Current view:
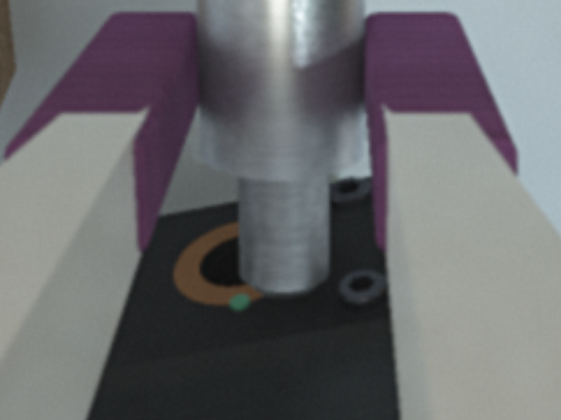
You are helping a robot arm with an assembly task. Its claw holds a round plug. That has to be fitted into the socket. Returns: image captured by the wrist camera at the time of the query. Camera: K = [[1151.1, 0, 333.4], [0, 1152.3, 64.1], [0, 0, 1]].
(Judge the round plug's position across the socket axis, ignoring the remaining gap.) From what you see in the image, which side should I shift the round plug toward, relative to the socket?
The left

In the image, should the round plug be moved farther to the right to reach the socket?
No

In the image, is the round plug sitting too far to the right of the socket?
Yes

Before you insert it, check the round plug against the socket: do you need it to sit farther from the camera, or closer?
Farther

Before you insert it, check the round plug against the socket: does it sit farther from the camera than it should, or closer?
Closer

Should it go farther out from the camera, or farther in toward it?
Farther out from the camera, 9.2 mm.

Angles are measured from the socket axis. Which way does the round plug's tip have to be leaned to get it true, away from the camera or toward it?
Away

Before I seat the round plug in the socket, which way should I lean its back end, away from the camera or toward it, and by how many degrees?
Toward the camera, by 8.8 degrees.

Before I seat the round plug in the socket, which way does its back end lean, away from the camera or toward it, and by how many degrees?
Away from the camera, by 8.8 degrees.

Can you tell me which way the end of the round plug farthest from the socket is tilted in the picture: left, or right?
Right

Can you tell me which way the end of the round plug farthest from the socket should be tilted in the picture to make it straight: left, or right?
Left

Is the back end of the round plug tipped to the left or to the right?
right
